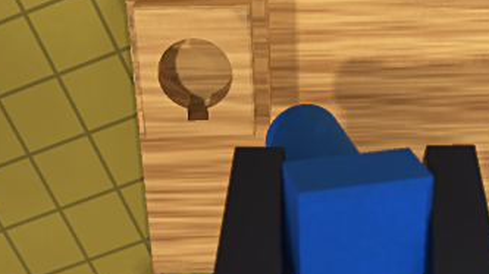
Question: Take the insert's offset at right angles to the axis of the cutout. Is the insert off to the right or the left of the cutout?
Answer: It's off to the right.
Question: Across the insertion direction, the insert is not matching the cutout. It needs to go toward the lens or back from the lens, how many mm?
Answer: Toward the lens, 3 mm.
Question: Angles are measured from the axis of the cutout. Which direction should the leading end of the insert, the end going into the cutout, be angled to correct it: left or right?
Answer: right
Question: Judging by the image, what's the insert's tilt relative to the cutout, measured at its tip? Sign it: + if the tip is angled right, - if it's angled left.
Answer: -13.5°
